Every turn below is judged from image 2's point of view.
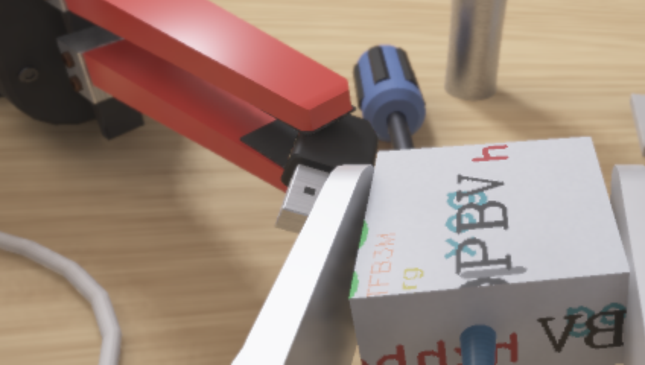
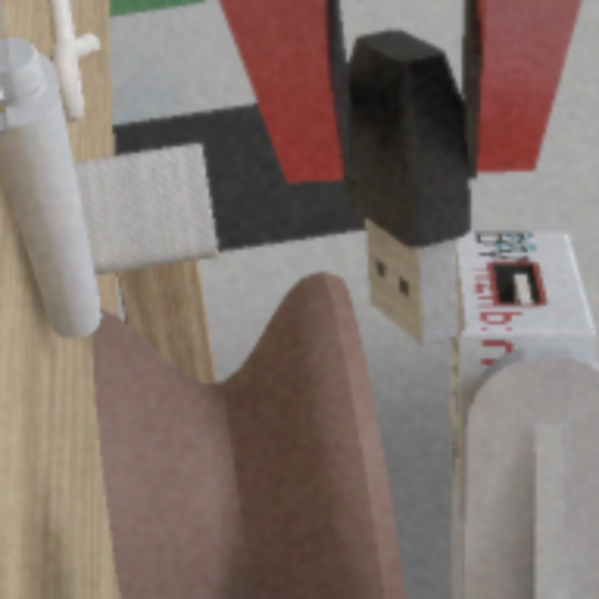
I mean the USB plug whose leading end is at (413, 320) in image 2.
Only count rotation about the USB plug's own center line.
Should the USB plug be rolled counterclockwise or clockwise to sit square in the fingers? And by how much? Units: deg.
clockwise, 28°

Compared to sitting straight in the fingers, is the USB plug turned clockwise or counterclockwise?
counterclockwise
